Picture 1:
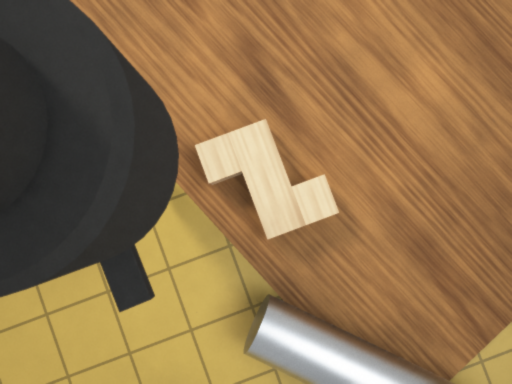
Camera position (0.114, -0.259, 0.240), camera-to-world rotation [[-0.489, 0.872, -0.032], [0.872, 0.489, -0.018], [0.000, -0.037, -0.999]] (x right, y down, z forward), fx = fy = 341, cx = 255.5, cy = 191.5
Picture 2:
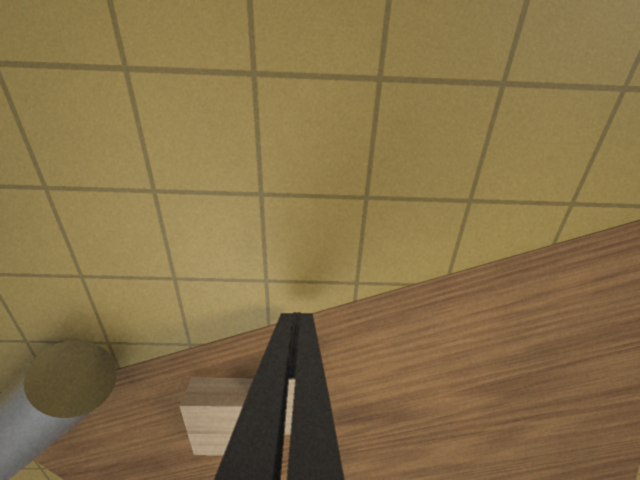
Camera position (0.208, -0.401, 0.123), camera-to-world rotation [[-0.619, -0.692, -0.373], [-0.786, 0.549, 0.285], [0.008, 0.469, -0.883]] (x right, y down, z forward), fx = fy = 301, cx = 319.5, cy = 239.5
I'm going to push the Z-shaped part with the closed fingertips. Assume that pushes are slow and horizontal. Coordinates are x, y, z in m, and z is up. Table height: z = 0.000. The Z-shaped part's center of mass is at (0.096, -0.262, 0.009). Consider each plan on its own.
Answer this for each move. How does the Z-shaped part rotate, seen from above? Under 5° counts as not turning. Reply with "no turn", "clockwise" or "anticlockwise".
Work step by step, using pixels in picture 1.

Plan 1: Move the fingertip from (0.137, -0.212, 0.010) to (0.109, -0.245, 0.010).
Center of mass: (266, 179)
Path: (301, 269) to (278, 207)
Looking along the push, its line passes 0.001 m right of the center of mass.
That leaves almost no lever to turn it.
Answer: no turn

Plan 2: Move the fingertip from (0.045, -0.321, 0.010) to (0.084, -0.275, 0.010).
Center of mass: (266, 179)
Path: (227, 72) to (258, 154)
Looking along the push, its line passes 0.001 m left of the center of mass.
That leaves almost no lever to turn it.
Answer: no turn
